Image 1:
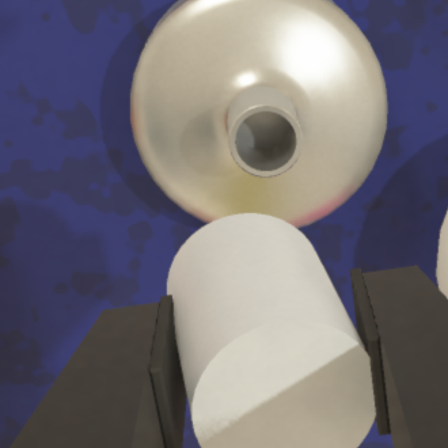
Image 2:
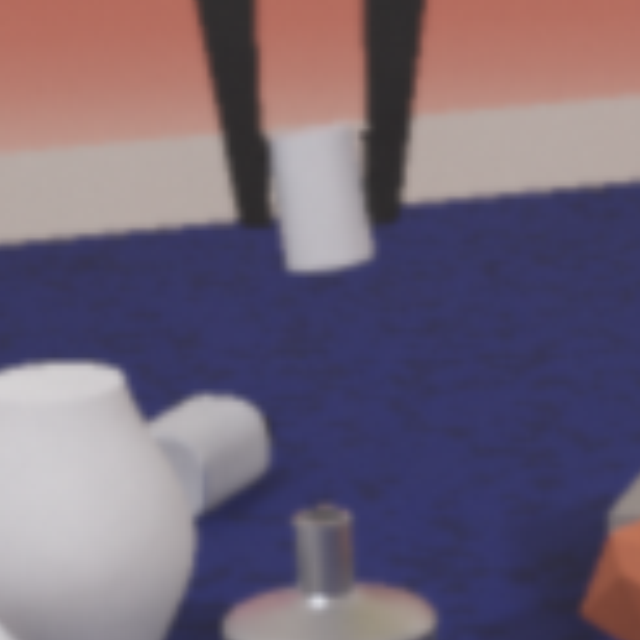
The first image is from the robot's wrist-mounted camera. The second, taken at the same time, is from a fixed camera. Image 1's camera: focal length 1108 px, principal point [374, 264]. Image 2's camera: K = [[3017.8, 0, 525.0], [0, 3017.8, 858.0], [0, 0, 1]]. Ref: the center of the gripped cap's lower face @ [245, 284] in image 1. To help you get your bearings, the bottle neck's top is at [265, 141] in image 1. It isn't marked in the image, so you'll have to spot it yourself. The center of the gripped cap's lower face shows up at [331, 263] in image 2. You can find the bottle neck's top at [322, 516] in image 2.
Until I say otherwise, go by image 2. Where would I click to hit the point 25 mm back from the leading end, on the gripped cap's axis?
[310, 143]

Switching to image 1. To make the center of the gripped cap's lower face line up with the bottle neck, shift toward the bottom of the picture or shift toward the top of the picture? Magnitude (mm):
Up, 5 mm

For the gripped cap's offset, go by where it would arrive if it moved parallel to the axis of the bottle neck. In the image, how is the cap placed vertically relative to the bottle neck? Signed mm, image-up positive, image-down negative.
-5 mm

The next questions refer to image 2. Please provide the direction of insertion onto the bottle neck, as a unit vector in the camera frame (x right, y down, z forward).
[0.03, 0.91, 0.41]

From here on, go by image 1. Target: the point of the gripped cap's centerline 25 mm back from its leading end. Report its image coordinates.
[283, 392]

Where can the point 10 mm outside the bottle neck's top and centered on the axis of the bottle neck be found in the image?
[268, 155]

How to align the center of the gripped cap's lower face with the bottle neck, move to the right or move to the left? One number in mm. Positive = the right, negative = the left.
5

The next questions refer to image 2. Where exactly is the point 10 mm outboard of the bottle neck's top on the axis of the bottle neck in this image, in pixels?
[320, 471]

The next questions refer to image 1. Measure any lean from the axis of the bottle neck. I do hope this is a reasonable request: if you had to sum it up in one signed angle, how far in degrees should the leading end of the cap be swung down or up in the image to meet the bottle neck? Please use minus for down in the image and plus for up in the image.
-5°

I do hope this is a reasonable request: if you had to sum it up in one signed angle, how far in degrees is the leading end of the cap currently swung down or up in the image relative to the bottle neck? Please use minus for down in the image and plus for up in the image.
+5°

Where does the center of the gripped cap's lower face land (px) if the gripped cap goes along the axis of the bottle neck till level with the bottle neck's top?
[238, 170]

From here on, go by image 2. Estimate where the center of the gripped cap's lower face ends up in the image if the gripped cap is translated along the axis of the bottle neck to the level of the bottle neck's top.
[345, 508]

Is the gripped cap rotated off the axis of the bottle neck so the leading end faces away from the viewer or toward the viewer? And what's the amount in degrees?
Toward, 6°

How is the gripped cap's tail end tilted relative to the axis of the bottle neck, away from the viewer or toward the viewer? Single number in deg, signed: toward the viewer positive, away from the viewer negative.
-6
